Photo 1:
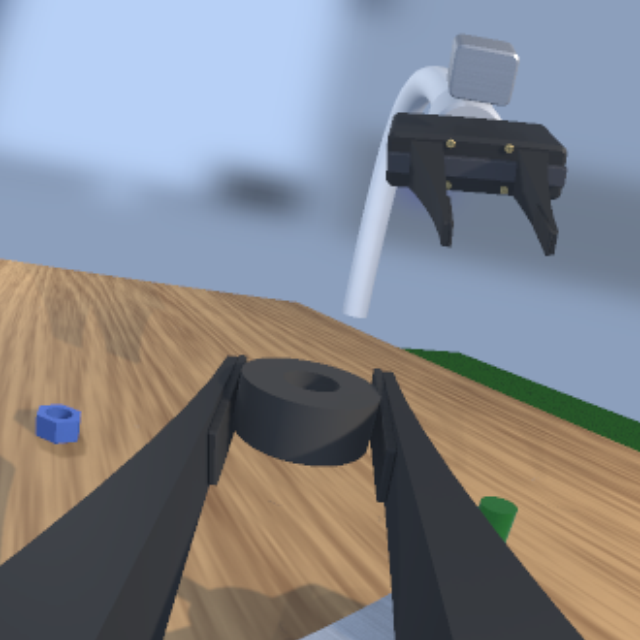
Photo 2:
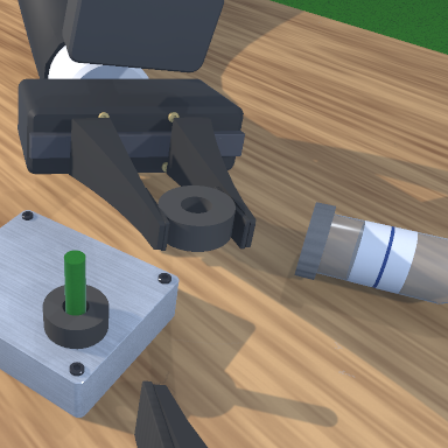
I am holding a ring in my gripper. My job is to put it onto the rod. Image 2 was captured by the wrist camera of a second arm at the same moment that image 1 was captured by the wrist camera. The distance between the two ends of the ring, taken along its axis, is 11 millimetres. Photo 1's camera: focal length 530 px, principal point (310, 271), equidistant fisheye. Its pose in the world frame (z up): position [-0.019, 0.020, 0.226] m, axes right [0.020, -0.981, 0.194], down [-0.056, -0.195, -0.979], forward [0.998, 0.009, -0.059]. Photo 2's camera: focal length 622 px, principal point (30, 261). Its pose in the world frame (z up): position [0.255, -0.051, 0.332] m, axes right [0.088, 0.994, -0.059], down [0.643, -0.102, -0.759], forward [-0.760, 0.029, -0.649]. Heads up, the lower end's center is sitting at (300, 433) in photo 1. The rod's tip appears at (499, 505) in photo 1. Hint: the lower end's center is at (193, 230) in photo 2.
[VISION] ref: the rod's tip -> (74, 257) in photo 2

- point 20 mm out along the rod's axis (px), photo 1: (526, 416)
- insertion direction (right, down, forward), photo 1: [-0.19, 0.98, 0.06]
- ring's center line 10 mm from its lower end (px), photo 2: (196, 207)
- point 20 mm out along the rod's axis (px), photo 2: (74, 214)
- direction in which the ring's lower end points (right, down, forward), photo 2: [0.07, 0.79, 0.61]
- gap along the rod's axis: 8.5 mm
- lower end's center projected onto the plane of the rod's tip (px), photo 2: (191, 248)
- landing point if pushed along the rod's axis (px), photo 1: (292, 471)
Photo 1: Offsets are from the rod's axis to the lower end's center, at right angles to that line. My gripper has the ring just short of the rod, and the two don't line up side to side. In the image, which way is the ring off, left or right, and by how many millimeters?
Left, 42.9 mm
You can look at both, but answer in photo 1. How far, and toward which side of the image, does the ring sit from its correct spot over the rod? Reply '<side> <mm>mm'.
left 42.9mm
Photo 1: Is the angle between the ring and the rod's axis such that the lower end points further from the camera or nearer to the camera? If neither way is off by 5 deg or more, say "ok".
ok
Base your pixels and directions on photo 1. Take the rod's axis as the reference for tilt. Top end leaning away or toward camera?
toward
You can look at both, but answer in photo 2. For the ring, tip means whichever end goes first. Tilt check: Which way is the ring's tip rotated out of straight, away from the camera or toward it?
The tip is rotated 3° toward the camera.
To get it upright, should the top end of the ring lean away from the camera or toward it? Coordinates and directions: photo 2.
toward
